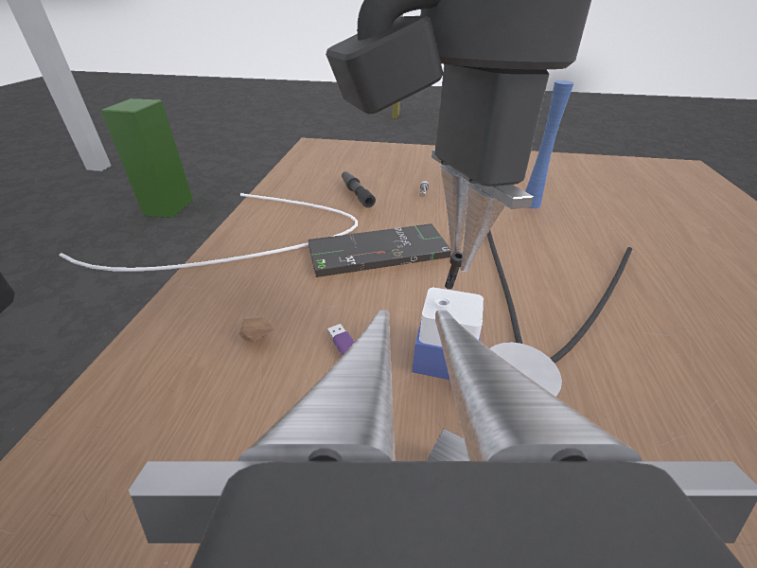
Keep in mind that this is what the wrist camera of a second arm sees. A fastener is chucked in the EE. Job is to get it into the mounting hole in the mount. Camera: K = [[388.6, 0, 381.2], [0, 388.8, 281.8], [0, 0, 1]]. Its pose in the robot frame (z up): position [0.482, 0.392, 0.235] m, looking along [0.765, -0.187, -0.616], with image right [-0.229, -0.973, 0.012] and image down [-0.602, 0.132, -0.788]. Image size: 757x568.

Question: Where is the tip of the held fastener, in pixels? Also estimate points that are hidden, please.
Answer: (448, 286)
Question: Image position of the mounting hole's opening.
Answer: (443, 301)
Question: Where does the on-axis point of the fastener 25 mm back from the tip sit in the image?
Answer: (457, 260)
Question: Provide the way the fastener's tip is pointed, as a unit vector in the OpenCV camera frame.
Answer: [-0.10, 0.69, 0.72]
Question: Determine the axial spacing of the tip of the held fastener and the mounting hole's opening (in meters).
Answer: 0.0124 m
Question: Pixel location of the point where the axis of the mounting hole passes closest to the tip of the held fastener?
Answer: (445, 287)
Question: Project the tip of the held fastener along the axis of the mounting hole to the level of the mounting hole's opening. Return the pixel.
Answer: (446, 300)
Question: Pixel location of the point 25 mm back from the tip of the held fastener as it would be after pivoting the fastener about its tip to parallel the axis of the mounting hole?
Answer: (453, 254)
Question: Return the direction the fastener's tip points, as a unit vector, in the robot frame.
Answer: [0.16, 0.05, -0.99]
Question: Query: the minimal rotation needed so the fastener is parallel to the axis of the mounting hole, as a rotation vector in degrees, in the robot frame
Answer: [-1, 14, 1]
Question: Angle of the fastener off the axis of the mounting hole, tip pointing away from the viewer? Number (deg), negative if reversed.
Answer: 12
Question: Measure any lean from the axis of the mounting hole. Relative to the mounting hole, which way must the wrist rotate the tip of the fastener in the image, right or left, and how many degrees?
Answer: Right, 7 degrees
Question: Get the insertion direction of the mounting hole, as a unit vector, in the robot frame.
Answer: [-0.08, 0.04, -1.00]
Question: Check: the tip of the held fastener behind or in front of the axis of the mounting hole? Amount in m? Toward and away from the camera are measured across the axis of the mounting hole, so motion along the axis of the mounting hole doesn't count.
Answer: Behind, 0.0015 m
